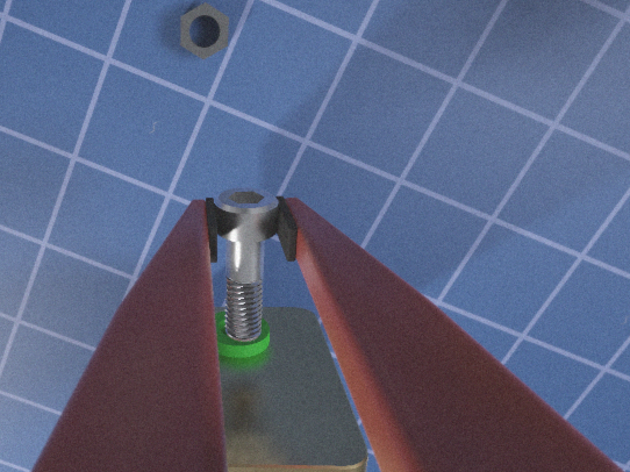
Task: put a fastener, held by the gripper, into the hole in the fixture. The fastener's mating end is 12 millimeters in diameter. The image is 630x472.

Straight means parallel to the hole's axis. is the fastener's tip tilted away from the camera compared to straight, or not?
yes
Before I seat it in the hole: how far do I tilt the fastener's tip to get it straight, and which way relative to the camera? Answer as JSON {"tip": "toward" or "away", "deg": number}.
{"tip": "toward", "deg": 3.6}
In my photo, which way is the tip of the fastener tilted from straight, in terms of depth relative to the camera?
Away from the camera
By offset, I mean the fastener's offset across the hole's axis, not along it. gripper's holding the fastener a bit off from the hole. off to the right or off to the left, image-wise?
to the right
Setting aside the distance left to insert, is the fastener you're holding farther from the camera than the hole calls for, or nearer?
Nearer
